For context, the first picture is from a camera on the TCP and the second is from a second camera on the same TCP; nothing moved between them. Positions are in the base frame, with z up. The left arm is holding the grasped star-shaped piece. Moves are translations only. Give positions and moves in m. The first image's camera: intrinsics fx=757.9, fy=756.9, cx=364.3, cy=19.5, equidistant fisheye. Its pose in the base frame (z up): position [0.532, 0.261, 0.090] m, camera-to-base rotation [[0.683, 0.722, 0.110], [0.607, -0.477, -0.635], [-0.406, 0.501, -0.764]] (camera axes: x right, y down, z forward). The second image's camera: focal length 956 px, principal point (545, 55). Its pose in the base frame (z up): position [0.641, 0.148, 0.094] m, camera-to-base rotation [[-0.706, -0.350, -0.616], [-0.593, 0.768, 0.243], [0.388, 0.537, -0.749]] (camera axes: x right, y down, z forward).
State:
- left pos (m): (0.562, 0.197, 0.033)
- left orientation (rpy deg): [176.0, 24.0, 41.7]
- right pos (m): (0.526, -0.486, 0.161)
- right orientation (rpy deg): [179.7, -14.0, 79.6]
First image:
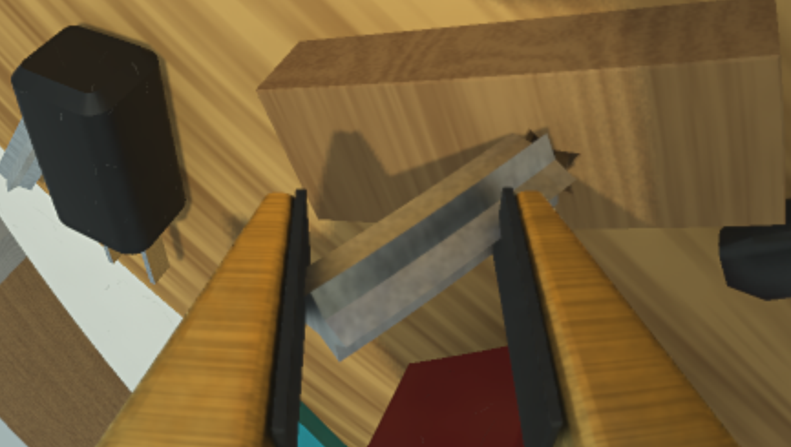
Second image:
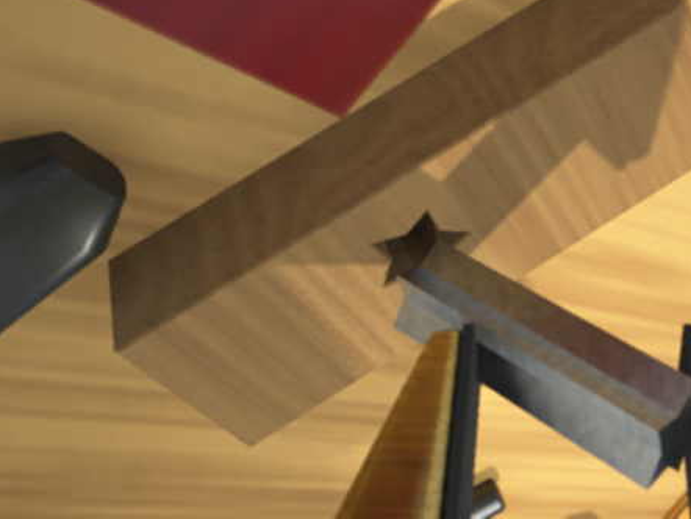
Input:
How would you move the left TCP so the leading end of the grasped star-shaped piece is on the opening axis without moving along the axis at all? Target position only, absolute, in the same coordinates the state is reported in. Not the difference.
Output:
(0.564, 0.194, 0.033)
